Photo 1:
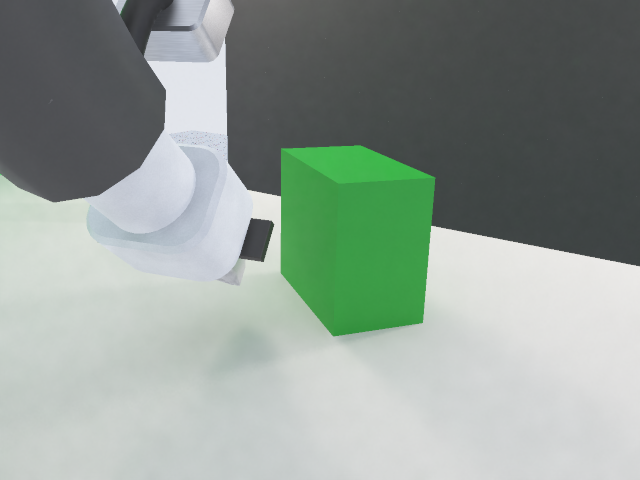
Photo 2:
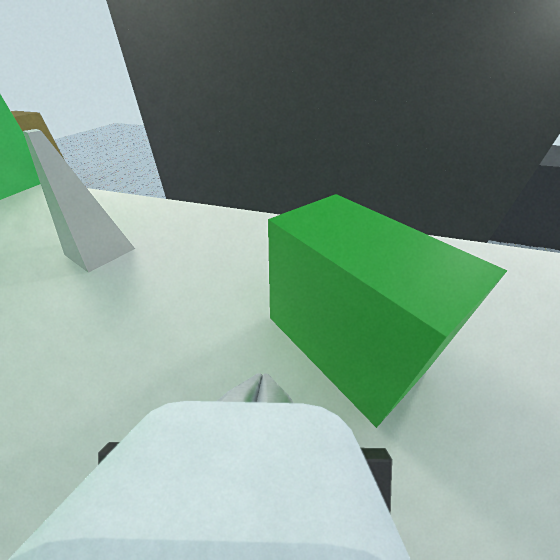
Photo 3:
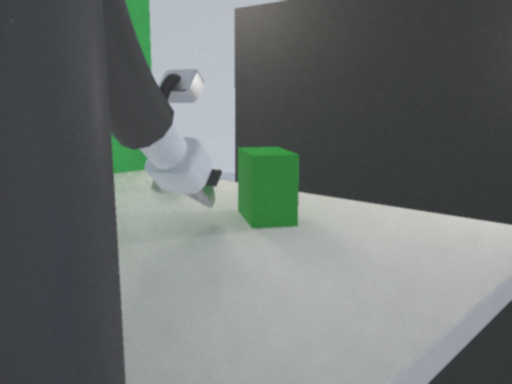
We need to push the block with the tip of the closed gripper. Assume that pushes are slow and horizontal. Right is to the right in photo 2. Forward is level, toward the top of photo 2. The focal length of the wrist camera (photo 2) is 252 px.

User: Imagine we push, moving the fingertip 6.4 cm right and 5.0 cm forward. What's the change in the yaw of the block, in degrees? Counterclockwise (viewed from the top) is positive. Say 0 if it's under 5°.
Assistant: 0

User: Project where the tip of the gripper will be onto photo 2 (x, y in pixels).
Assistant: (350, 320)

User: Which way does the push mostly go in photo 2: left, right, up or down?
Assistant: right

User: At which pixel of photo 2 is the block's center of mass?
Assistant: (354, 301)
